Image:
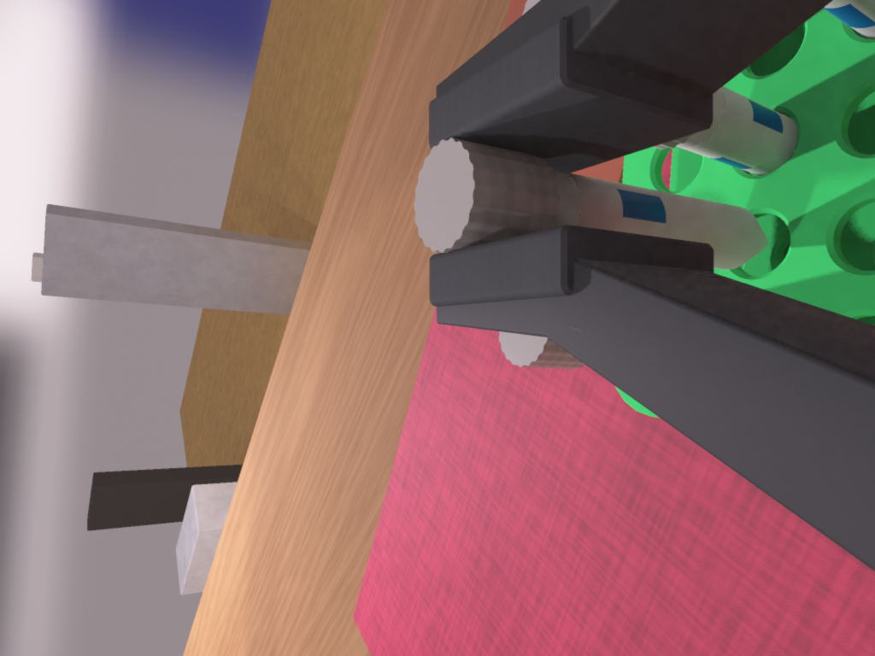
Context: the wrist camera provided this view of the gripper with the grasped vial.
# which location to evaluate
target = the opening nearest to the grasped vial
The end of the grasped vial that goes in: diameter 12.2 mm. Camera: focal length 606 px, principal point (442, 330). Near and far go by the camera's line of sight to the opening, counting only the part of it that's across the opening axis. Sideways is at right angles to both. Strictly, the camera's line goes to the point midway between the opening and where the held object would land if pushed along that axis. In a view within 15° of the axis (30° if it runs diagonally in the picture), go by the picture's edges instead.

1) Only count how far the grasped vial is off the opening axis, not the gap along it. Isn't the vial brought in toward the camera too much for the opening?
Yes
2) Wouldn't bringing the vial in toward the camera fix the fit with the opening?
No
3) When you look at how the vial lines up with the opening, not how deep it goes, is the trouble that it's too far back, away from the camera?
No
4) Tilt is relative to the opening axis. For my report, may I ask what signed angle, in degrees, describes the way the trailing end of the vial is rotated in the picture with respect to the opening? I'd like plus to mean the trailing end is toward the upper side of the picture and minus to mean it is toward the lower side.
-3°
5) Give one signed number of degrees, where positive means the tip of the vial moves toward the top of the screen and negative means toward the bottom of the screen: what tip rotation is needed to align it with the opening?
-3
